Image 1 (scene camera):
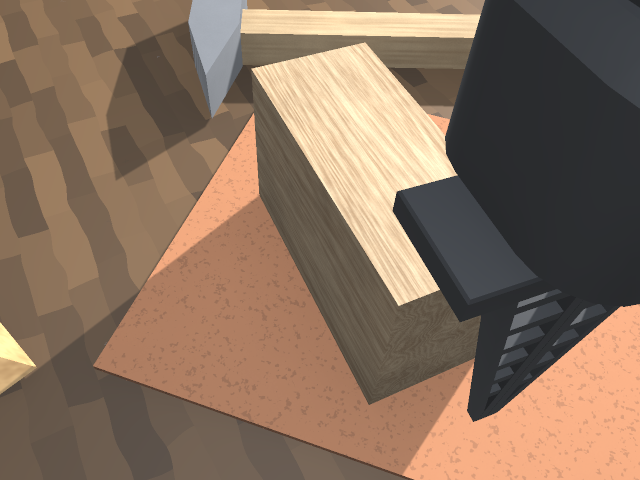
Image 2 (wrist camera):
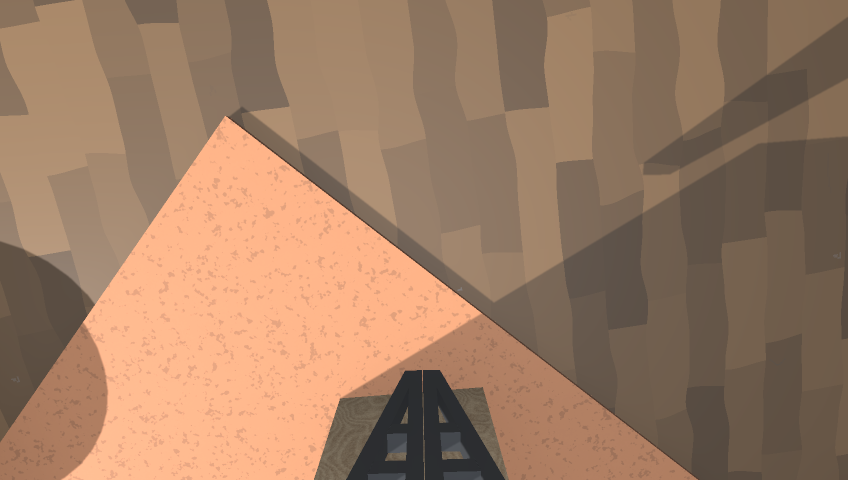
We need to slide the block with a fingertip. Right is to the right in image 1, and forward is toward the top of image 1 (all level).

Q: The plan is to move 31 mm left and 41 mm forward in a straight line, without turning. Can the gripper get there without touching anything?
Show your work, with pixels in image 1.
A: Path of the gripper's tip: (482, 411) to (383, 305)
Height above the table: 45 mm to 45 mm
After 28 mm, a finger hits the block at (405, 302).
Answer: No
